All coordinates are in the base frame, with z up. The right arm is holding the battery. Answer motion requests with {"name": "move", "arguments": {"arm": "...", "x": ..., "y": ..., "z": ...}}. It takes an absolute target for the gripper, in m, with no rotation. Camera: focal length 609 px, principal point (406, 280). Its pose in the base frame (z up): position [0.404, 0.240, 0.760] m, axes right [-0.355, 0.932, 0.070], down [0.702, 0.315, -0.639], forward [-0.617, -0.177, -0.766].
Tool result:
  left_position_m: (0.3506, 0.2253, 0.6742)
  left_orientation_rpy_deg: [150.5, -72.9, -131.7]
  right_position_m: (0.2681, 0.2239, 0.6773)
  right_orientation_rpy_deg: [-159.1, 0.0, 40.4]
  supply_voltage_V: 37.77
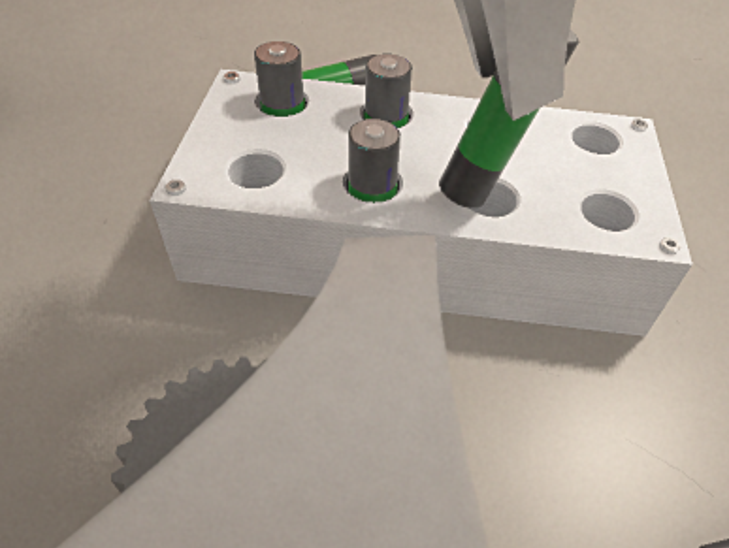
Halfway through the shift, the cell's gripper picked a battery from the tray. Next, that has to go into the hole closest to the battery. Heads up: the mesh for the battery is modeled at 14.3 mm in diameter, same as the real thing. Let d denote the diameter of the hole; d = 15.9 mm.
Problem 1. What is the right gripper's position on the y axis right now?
0.2239 m
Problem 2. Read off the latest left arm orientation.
[150.5, -72.9, -131.7]
